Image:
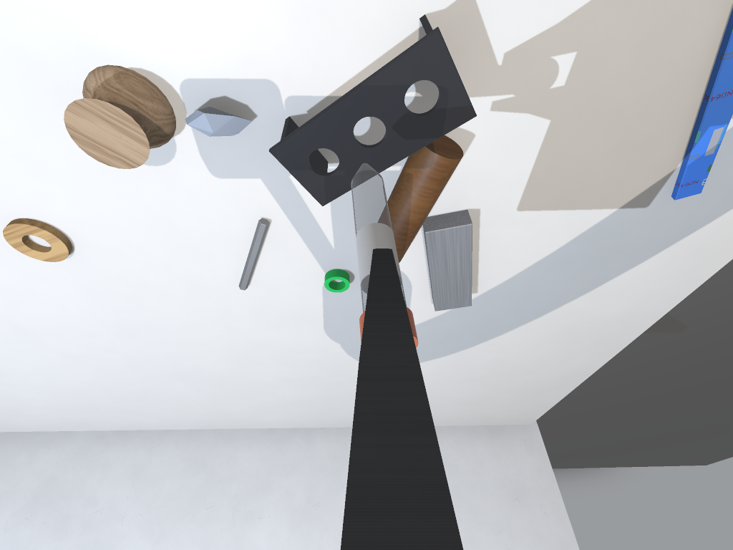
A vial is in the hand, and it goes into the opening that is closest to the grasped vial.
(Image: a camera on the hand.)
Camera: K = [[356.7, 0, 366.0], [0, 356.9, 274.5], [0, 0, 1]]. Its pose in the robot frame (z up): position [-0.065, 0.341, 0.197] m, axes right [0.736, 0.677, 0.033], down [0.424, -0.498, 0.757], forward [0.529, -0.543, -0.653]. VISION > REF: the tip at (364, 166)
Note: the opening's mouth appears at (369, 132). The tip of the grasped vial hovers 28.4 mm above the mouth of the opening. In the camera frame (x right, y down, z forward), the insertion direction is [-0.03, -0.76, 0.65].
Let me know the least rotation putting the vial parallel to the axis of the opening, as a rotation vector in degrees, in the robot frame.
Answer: [0, -4, 0]
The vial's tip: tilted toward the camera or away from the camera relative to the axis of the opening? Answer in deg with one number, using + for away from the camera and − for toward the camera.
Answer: -3
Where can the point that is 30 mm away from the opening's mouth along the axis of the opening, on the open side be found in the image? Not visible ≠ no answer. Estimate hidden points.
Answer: (372, 168)
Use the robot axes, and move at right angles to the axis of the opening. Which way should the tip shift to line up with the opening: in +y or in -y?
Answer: +y
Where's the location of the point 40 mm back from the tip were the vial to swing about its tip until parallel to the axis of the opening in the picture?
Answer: (368, 231)
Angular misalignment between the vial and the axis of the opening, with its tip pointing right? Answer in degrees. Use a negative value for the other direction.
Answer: -3
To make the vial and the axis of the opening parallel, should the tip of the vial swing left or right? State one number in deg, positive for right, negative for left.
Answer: 3
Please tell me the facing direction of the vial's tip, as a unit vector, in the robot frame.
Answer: [-0.07, 0.00, -1.00]
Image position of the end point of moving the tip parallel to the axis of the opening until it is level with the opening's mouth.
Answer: (363, 132)
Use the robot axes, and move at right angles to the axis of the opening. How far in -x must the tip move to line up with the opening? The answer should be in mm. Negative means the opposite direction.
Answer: -2.4
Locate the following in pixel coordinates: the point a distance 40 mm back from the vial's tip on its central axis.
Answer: (374, 234)
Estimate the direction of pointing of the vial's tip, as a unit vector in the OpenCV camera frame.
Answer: [-0.09, -0.78, 0.62]
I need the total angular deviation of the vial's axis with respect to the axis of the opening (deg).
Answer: 4°
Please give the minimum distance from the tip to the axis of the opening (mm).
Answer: 3.1 mm
